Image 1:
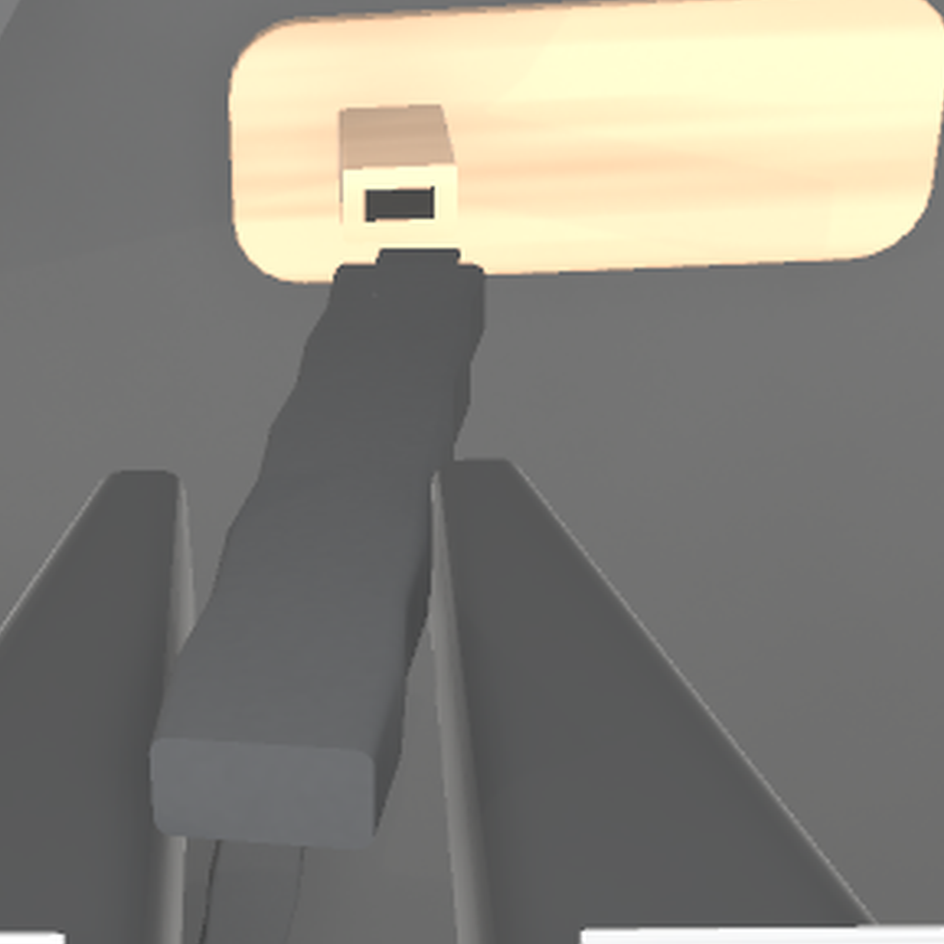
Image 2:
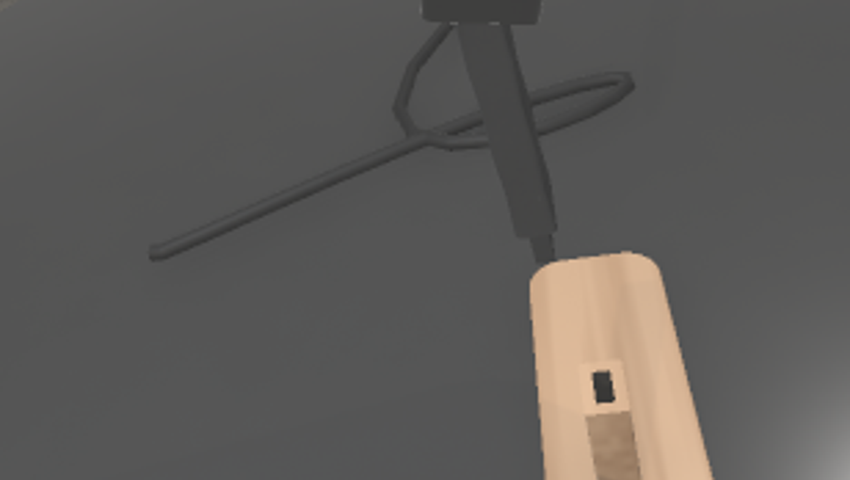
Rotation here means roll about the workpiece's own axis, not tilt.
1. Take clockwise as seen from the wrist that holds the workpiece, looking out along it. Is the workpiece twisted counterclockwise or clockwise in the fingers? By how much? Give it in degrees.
0.2° clockwise
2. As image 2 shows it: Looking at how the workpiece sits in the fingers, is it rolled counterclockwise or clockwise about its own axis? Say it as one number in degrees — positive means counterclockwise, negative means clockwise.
-0.2
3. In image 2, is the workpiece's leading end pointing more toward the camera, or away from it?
Away
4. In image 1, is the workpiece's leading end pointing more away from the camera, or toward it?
Away
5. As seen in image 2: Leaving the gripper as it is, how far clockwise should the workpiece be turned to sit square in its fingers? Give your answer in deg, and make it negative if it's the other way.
-0.2
